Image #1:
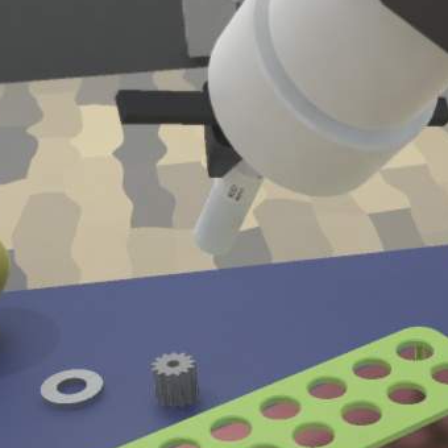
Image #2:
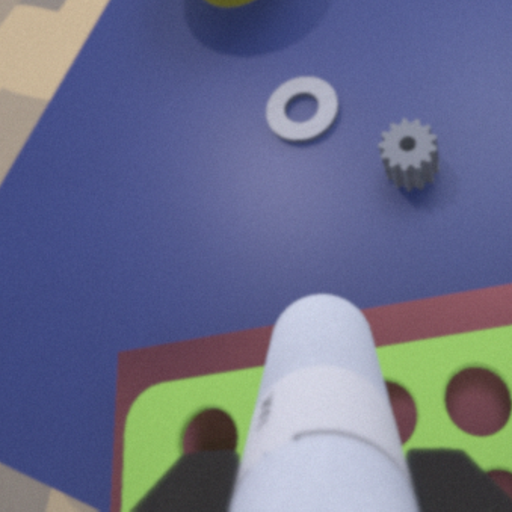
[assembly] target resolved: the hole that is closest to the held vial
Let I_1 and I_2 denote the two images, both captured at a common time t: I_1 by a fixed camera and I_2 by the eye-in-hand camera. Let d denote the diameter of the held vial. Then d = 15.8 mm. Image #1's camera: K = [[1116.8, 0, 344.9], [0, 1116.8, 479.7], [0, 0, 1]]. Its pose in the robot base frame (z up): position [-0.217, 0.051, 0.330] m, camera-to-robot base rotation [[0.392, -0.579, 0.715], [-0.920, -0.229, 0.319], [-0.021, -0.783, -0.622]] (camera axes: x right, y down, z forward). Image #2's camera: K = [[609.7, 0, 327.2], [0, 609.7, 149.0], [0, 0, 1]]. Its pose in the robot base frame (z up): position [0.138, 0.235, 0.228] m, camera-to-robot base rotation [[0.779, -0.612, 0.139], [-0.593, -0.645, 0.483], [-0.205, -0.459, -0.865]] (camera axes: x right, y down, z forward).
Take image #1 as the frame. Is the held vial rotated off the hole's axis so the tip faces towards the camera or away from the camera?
away
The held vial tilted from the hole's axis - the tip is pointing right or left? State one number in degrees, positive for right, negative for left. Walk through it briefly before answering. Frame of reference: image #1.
Tip at (211, 240)
30 mm back along its center line: (235, 189)
If it were straight, that would be at (204, 168)
The difference has a component of 28.7 px right
At about 2.67 px/mm, that's 28.7 / 2.67 = 10.7 mm
Its tail end leans asin(10.7 / 30) = 21° that way, so its tip points left
So: -21
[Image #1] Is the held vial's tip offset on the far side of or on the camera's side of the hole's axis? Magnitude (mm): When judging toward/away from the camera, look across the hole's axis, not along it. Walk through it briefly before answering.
Tip at (211, 240), hole at (231, 428)
Gap along the axis ≈ 88.4 mm
Pushed straight in, it lands at (230, 423)
Its miss has a component of 5.0 px away from the camera
Scale that way ≈ 1.31 px/mm
Offset = 5.0 / 1.31 = 3.8 mm
So: 3.8 mm to the far side
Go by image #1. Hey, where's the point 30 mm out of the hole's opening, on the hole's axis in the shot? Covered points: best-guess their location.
(225, 370)
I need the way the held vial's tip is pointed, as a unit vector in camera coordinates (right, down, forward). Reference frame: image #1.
[-0.39, 0.47, 0.79]
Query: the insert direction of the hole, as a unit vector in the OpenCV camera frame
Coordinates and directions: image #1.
[0.02, 0.78, 0.62]
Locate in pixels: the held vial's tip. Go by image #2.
(322, 342)
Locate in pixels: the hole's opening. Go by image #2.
(384, 414)
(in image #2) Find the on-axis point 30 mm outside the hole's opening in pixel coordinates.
(368, 403)
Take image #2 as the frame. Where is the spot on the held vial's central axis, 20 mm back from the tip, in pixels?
(322, 396)
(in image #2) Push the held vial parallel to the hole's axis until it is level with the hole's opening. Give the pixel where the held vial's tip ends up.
(388, 400)
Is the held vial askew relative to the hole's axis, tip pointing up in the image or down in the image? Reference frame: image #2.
up
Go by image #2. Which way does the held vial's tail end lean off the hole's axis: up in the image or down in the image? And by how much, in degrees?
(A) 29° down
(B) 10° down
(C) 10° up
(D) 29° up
A
